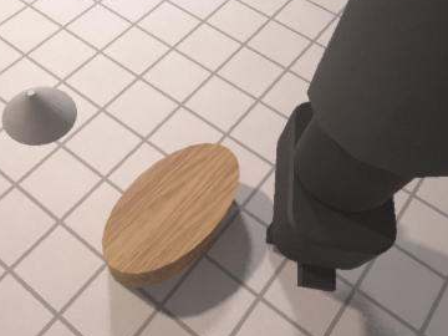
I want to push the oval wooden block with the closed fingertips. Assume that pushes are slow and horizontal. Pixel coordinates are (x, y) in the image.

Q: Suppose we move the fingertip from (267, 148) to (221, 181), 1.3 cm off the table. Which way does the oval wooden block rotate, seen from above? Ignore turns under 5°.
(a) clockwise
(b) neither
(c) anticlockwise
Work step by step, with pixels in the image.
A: In the image, it goes mostly left.
The center of mass is at (172, 214).
The push's line passes through the center of mass.
Pushing left, through the center of mass, slides it with almost no turn.
Answer: b
